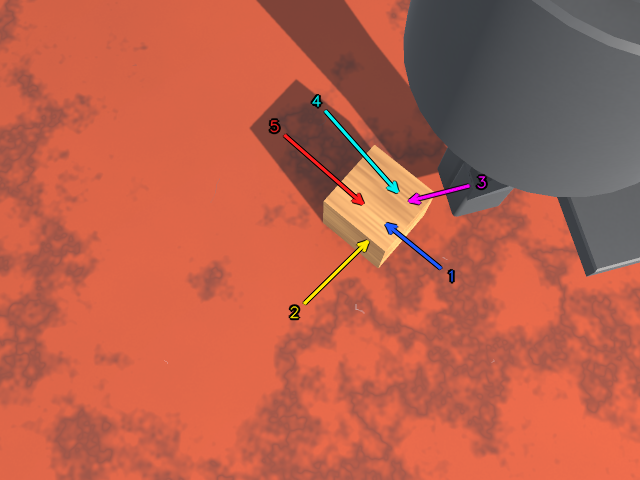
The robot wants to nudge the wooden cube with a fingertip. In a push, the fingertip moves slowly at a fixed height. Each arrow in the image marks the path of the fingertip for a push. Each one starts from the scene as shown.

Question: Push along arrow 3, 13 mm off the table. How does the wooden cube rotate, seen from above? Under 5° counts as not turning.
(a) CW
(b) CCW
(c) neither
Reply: a

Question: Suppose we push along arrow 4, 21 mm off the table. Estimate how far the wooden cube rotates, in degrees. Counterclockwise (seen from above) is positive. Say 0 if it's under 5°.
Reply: -43

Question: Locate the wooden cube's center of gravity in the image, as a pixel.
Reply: [376, 208]
